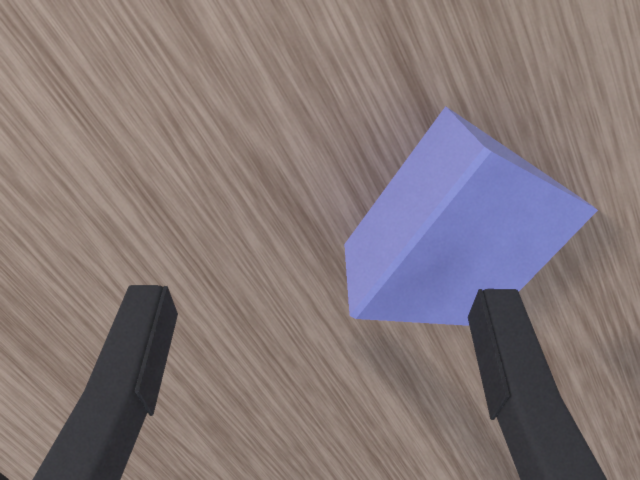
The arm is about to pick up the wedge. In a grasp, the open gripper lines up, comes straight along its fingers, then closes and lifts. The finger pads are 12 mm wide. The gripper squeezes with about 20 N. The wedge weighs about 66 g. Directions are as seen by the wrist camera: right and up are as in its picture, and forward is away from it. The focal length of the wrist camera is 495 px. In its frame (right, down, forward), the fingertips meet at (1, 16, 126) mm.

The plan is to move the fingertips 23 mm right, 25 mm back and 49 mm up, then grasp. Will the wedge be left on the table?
Yes.
